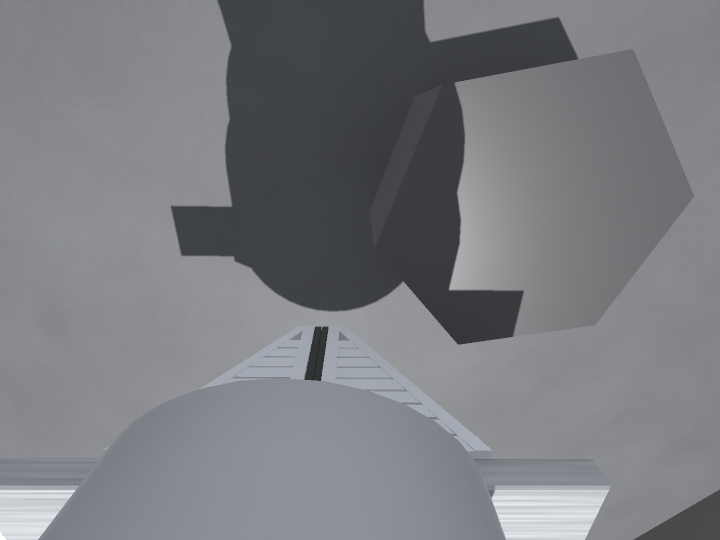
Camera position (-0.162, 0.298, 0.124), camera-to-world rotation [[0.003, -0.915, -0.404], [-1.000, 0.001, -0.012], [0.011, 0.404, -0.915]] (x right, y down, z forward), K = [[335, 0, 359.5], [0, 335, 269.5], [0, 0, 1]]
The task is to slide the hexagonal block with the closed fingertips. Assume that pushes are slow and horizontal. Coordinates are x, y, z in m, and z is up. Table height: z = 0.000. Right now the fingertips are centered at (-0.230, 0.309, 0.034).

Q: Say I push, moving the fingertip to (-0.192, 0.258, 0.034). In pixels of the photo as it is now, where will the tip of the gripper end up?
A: (499, 237)

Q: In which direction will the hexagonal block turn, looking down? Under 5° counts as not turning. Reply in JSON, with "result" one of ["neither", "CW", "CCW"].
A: {"result": "neither"}

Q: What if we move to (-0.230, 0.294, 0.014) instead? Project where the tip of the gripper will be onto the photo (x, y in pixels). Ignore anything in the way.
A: (366, 316)
